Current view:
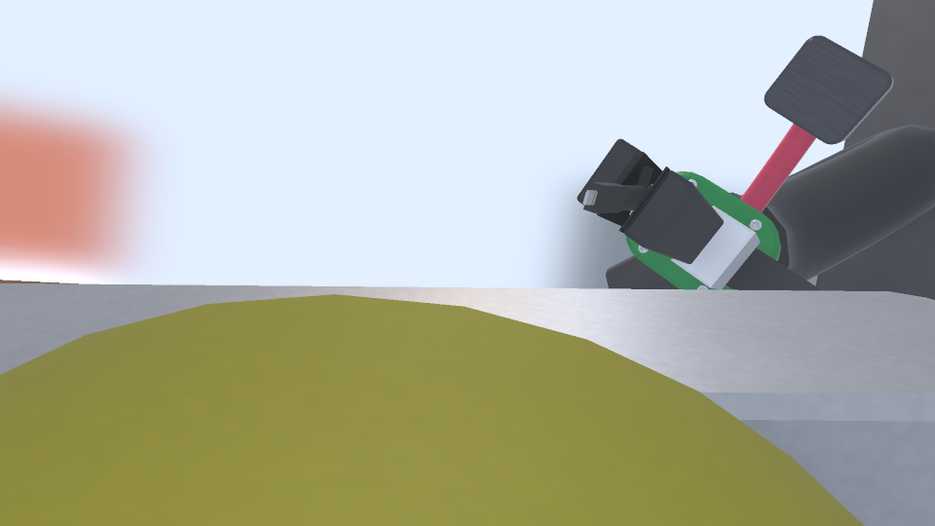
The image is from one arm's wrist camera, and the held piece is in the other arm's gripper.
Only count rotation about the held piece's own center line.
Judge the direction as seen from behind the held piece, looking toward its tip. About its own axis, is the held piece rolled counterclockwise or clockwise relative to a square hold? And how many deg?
clockwise, 17°
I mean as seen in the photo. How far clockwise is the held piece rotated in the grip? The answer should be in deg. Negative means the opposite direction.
-17
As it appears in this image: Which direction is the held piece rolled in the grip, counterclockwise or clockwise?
counterclockwise
